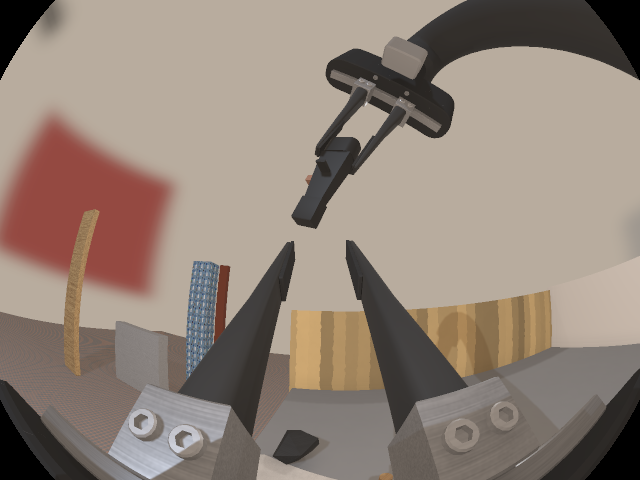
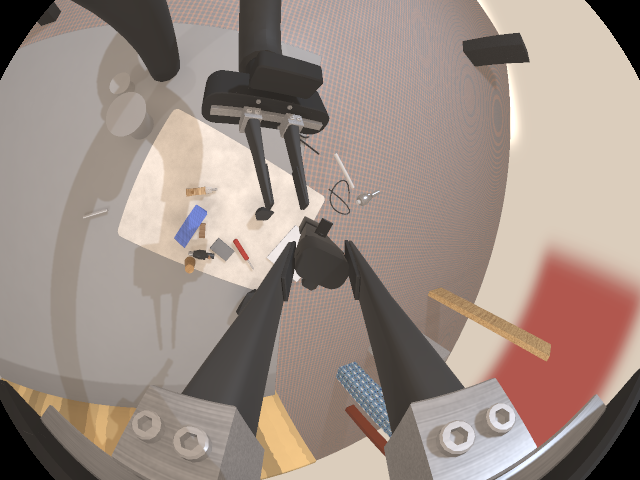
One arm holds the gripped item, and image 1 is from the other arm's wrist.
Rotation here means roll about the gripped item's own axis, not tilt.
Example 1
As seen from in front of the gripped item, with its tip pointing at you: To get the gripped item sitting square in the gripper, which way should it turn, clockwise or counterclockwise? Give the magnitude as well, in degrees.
Clockwise, 30.0°
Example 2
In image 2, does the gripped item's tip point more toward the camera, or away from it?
Away
